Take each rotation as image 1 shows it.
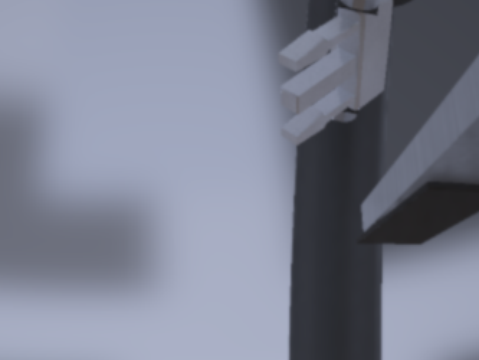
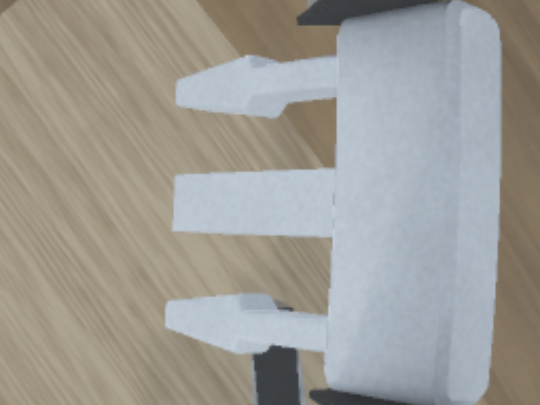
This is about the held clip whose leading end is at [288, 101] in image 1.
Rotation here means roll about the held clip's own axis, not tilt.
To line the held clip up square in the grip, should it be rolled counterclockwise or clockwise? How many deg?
5 degrees clockwise
